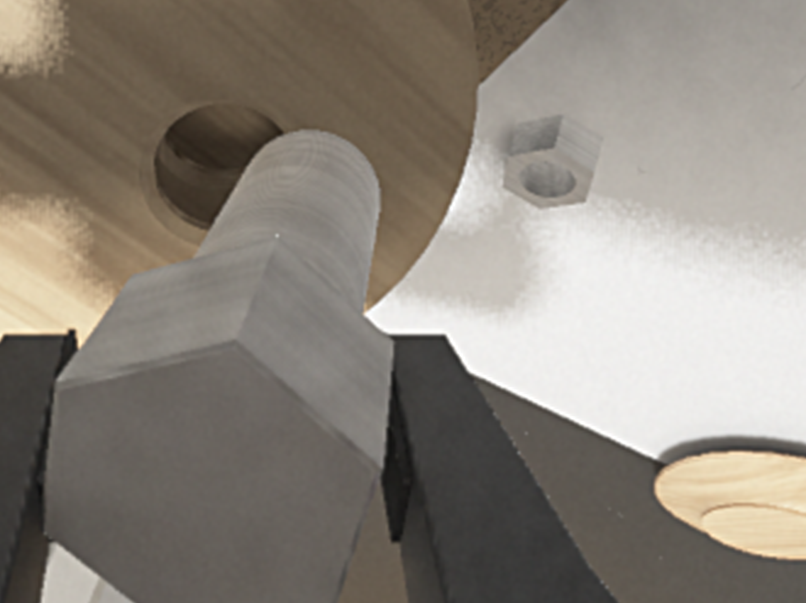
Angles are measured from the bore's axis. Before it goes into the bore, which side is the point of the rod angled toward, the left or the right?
It's angled toward the right.

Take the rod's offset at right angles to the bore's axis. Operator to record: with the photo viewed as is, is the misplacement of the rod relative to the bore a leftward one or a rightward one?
Rightward

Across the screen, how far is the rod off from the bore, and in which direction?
12.2 mm to the right

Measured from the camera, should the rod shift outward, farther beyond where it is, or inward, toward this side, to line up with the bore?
Outward

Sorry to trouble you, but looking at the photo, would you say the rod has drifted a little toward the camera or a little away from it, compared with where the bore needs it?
toward

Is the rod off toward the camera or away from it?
toward

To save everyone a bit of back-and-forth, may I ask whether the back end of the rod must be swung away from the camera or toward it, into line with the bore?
Away

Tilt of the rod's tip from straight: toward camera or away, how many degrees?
Away, 13°
